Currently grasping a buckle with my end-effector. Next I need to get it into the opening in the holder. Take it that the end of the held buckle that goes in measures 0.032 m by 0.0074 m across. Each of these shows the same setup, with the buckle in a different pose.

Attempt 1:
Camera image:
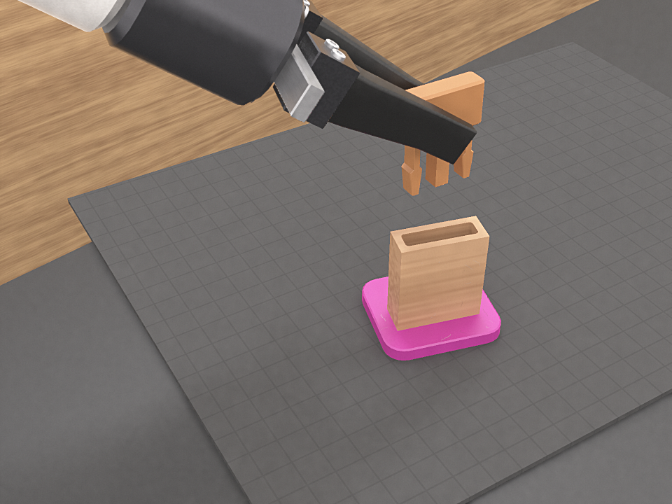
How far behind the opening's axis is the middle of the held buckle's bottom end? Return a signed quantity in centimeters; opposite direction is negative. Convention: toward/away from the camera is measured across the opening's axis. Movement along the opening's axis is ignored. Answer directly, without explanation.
0.7

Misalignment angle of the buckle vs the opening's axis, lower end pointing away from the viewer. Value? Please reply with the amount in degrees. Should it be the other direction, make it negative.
-2.0

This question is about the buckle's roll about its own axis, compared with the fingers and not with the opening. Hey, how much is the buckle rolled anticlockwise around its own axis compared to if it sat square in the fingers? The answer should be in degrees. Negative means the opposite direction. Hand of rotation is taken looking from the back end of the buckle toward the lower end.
13.9

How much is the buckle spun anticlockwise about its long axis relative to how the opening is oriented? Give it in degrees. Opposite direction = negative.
13.9

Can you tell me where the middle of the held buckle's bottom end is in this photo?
(436, 181)

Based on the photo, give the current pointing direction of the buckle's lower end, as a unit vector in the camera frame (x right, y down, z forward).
[0.02, 0.79, 0.61]

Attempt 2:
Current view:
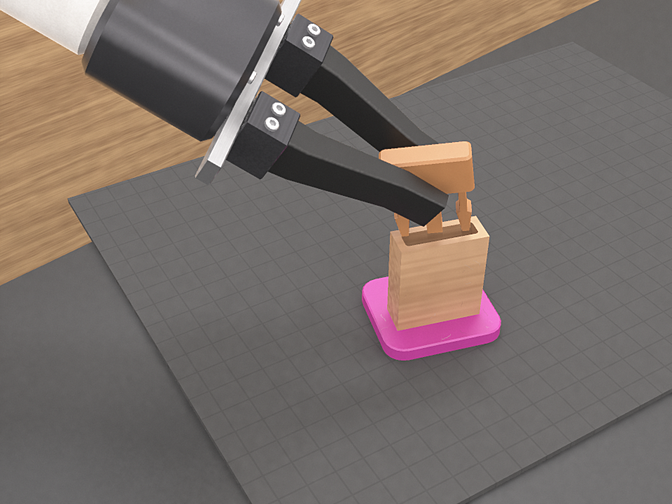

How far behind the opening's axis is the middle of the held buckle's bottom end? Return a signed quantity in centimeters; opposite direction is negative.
-0.1

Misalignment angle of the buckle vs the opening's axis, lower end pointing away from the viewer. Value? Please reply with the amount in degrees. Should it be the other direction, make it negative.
12.7

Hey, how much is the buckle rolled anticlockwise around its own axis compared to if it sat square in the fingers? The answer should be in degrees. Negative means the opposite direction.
12.6

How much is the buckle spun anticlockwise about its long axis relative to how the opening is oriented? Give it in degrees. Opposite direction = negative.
-18.7

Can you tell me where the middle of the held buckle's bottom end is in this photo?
(435, 226)

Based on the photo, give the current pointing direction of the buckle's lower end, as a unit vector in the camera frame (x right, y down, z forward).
[0.17, 0.62, 0.77]

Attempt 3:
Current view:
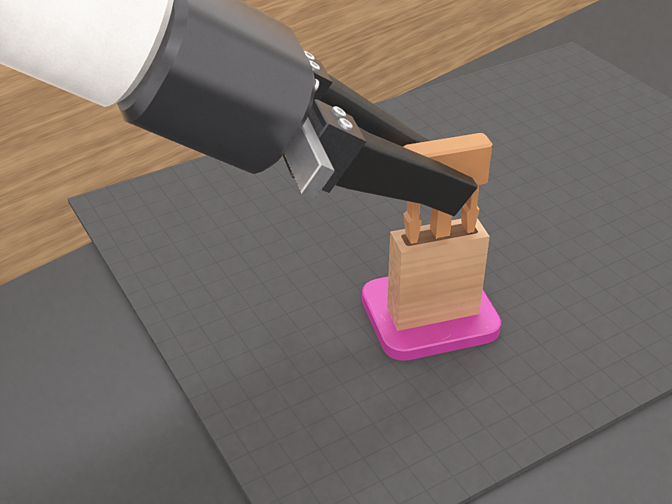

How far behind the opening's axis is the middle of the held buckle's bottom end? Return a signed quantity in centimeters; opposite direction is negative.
0.0

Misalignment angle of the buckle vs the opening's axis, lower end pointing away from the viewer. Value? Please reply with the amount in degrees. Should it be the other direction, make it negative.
0.0

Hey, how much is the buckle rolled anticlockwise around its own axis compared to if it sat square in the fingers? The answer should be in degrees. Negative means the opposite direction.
0.0

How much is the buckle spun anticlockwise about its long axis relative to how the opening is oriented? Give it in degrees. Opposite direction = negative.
0.0

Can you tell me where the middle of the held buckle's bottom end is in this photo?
(439, 232)

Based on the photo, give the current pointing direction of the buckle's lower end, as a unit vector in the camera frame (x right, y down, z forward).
[0.00, 0.77, 0.64]

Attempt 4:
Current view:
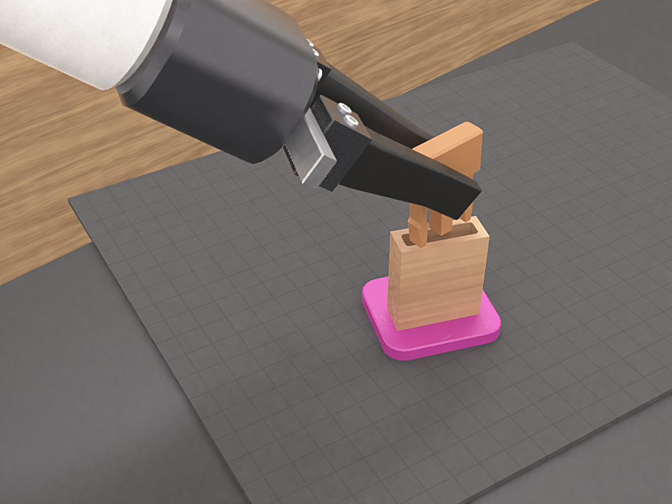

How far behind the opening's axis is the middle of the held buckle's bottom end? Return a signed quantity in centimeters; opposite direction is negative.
-0.2

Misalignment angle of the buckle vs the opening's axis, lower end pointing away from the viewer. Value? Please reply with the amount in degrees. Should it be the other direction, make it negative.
1.2

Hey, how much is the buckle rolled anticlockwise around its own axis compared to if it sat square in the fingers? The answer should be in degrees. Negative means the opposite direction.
22.4

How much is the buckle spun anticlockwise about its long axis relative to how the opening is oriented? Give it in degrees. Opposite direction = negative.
22.4

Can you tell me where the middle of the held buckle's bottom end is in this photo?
(440, 229)

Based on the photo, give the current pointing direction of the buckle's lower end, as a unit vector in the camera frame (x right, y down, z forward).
[0.05, 0.76, 0.65]

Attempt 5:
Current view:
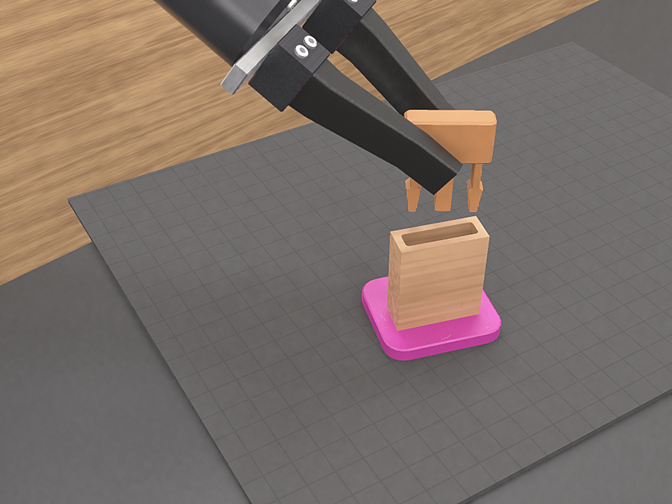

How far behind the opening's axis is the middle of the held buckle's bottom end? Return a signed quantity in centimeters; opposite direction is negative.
0.5

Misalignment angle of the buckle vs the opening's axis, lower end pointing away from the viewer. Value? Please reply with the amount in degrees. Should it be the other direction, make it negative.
0.0

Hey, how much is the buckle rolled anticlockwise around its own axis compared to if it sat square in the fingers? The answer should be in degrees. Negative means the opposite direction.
21.3

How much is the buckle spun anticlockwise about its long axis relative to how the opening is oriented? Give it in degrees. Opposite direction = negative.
-16.6

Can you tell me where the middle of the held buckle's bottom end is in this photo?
(442, 206)

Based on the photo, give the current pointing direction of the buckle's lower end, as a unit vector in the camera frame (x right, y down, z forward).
[0.00, 0.77, 0.64]

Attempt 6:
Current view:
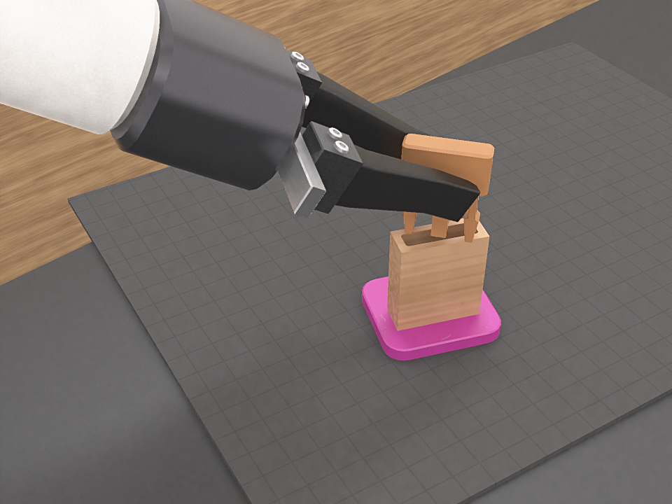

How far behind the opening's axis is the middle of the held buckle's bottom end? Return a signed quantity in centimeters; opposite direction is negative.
0.0

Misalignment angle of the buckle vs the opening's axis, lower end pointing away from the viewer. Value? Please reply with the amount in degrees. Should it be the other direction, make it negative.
-0.2

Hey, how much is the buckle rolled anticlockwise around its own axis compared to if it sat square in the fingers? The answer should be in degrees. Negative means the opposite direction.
-29.1

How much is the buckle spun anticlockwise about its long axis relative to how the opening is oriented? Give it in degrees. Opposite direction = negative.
-29.0

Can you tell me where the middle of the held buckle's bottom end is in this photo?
(439, 232)

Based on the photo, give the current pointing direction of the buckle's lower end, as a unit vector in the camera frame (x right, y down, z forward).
[-0.01, 0.77, 0.64]

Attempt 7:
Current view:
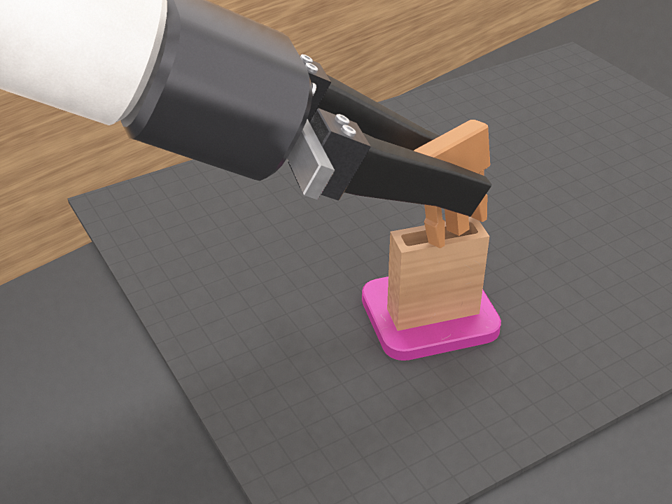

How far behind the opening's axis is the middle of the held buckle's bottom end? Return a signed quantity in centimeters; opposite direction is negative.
0.2

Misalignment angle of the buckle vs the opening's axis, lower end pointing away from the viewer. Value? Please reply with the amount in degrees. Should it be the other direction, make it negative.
-4.6

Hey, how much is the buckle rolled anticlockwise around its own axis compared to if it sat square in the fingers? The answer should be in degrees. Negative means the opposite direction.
24.2

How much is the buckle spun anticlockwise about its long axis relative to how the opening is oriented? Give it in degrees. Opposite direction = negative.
24.0

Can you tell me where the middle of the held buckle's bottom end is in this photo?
(458, 230)

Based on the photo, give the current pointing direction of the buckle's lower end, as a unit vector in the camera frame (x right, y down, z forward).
[0.14, 0.82, 0.55]

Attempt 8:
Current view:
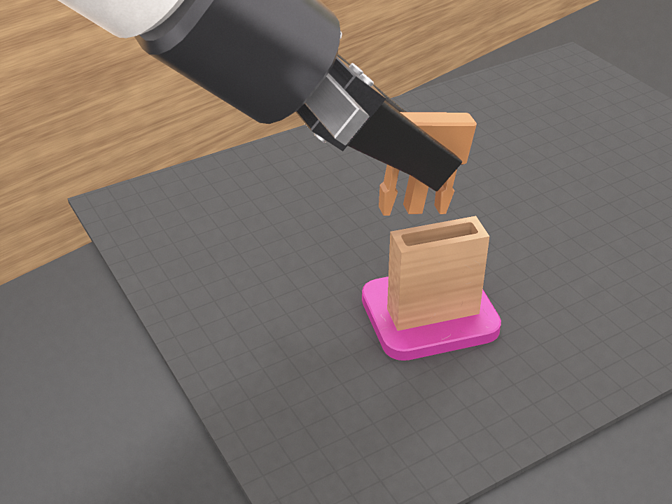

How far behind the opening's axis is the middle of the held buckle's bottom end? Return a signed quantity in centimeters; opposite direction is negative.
0.6

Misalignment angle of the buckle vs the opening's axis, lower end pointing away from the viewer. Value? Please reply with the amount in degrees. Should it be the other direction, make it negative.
-4.9

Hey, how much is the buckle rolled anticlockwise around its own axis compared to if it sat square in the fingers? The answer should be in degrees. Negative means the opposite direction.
-10.7

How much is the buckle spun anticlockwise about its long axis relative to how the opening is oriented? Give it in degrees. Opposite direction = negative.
-1.6

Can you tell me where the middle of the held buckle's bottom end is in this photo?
(412, 209)

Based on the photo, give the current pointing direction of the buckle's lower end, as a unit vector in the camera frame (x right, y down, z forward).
[-0.14, 0.81, 0.58]
